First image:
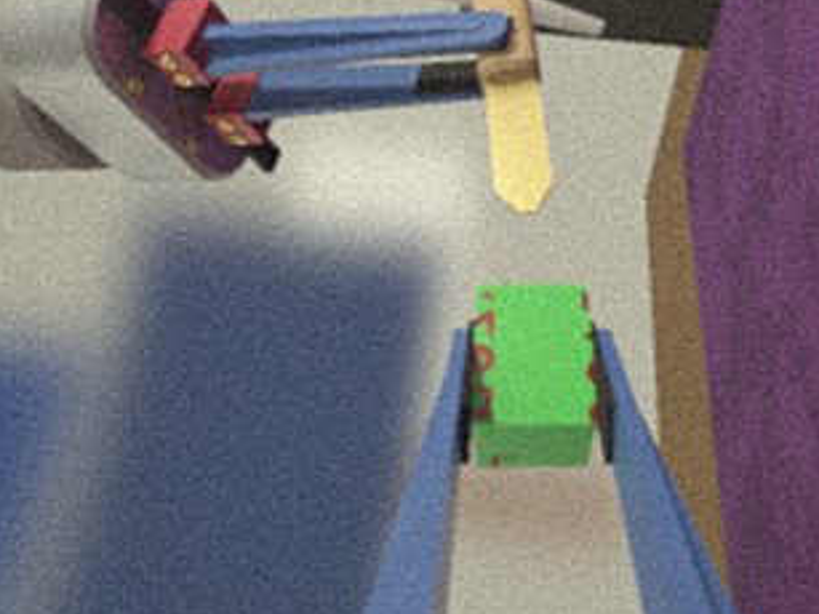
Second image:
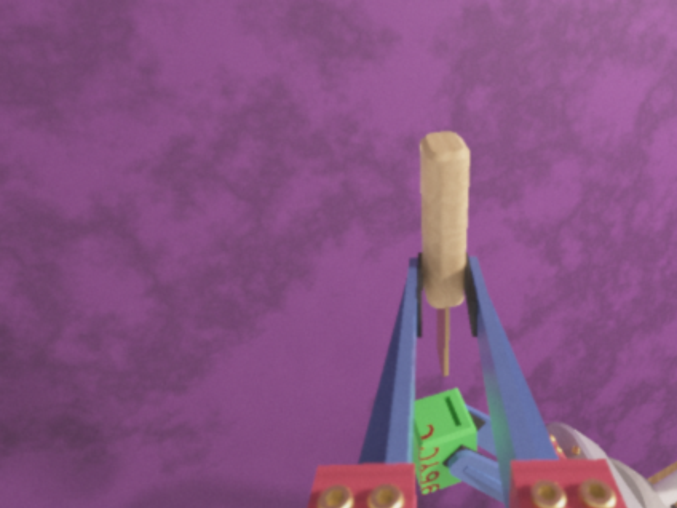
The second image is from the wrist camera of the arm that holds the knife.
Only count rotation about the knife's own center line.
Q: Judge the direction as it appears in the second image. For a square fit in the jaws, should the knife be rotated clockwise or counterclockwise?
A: Clockwise

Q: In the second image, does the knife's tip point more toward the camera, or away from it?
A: Away

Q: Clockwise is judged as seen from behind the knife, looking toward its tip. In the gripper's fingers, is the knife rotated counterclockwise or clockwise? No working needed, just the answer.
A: Counterclockwise
